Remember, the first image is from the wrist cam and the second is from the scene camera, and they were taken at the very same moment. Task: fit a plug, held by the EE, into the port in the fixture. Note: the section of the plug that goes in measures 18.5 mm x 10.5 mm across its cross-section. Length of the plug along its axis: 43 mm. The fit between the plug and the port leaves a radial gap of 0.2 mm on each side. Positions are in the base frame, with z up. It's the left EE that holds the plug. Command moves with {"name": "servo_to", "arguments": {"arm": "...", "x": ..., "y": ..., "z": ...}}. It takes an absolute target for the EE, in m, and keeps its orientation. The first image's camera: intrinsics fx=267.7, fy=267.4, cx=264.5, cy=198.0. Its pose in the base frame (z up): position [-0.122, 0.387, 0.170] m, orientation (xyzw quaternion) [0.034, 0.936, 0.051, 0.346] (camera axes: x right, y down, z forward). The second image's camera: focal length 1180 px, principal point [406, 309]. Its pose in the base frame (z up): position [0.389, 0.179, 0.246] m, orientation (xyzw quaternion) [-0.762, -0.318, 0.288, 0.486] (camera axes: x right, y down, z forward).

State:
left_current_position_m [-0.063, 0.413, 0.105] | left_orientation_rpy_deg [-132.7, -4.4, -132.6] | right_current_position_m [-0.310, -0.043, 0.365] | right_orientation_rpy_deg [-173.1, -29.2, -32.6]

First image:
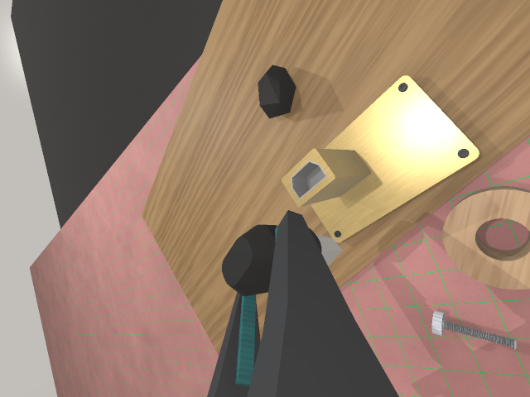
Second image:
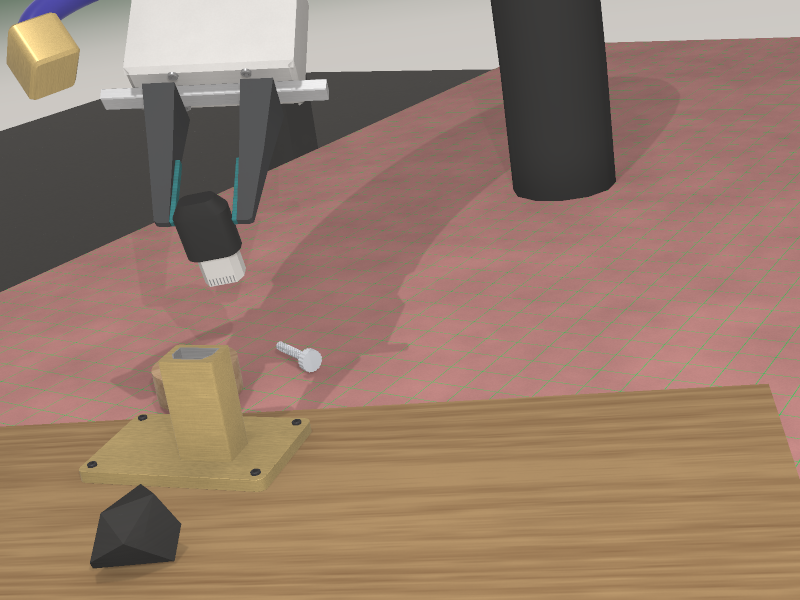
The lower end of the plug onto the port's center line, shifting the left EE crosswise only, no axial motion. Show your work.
Now at [-0.063, 0.413, 0.105]
Move by [0.017, -0.031, 0.000]
x: -0.063 + 0.017 = -0.046
y: 0.413 - 0.031 = 0.382
z: 0.105 + 0.000 = 0.105
=> {"name": "servo_to", "arguments": {"arm": "left", "x": -0.046, "y": 0.382, "z": 0.105}}
